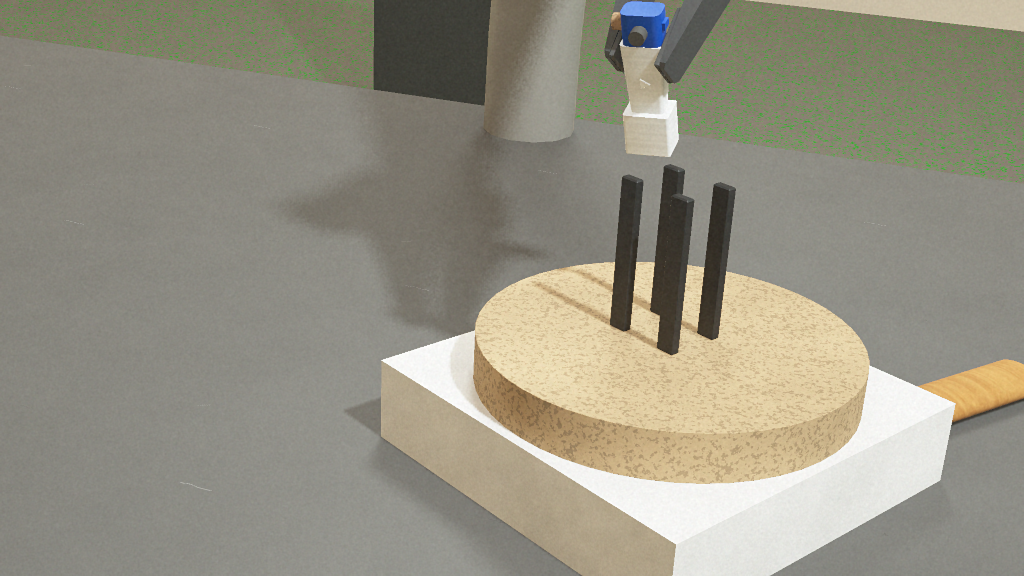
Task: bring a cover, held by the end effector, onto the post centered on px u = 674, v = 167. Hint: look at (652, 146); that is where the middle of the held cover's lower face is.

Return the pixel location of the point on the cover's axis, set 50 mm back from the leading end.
(643, 28)
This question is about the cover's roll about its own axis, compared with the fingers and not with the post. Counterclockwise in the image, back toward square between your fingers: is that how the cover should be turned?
No
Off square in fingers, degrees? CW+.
-14°
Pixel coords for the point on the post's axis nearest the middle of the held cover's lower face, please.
(676, 152)
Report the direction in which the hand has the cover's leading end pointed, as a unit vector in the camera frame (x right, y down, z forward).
[0.13, 0.79, 0.60]
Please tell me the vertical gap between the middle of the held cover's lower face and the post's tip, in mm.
5.7 mm
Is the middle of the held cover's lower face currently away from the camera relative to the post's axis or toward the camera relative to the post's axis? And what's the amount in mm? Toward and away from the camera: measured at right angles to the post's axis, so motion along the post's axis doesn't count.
Away, 5.4 mm
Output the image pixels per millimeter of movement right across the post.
2.7
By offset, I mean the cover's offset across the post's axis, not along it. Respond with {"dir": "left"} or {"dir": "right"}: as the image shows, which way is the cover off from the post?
{"dir": "left"}
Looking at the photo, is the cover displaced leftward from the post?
Yes
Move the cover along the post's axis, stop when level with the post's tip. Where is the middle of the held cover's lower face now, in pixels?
(651, 160)
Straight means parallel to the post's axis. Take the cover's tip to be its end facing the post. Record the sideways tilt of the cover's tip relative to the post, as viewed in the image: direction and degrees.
Right, 8°
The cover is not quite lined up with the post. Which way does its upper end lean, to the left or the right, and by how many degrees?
To the left, 8°
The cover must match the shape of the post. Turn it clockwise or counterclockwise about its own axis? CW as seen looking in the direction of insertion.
Clockwise
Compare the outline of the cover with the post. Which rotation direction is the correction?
Clockwise
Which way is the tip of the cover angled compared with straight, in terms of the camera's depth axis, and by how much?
Away from the camera, 16°
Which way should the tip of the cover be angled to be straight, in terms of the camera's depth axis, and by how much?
Toward the camera, 16°
